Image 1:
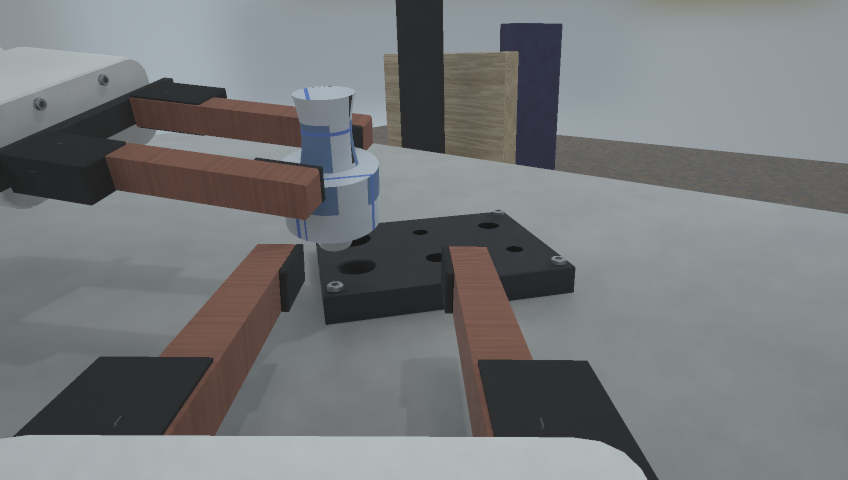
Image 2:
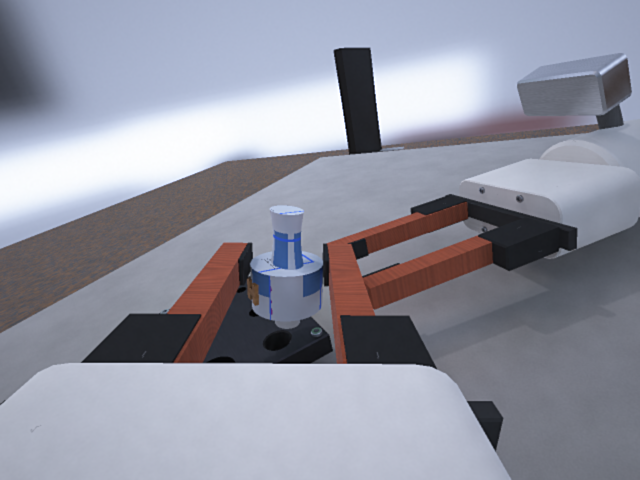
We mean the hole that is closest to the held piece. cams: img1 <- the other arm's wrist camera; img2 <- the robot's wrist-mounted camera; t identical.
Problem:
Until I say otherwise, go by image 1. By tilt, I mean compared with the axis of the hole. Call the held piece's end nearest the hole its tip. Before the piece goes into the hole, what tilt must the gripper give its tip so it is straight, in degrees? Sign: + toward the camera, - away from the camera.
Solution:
+14°

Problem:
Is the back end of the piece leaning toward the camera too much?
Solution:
Yes

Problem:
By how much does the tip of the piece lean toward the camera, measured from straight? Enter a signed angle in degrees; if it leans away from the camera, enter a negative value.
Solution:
-14°

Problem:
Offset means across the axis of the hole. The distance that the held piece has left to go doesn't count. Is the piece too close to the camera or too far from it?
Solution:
Too close

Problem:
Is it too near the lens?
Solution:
Yes

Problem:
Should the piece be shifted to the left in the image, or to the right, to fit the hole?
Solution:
It should be shifted to the right.

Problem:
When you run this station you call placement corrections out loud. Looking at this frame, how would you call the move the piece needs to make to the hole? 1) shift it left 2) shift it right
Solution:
2

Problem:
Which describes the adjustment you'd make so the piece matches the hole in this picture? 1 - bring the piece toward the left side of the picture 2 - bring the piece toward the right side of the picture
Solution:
2
